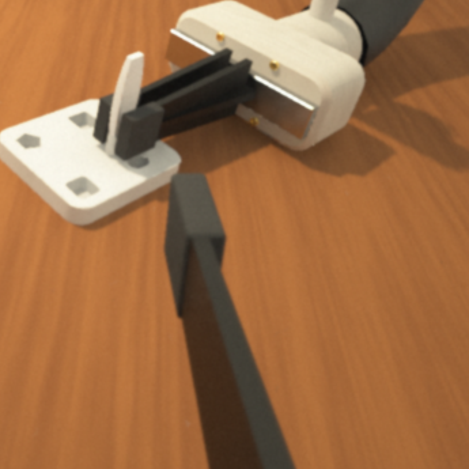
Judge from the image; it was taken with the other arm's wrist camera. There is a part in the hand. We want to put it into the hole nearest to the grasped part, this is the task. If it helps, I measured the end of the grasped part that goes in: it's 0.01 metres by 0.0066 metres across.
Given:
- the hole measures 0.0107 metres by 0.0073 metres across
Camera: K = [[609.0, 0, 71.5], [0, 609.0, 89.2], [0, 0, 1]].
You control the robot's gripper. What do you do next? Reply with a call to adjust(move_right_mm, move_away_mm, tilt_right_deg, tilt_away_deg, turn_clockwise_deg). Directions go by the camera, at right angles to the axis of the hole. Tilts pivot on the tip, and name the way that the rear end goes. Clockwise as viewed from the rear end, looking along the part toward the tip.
adjust(11.5, -2.0, 0, 0, 4)
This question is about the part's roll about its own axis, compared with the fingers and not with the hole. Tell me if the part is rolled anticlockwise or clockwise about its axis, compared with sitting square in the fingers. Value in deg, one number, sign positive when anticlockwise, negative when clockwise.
4
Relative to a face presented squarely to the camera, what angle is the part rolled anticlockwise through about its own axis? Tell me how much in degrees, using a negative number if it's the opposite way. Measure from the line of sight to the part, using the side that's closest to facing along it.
-35
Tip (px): (114, 149)
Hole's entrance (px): (138, 161)
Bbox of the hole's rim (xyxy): [127, 155, 148, 167]
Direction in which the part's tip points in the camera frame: [-0.14, 0.85, 0.51]
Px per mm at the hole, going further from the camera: 1.3
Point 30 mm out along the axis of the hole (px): (151, 105)
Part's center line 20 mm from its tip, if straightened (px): (122, 113)
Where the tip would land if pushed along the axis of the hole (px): (113, 152)
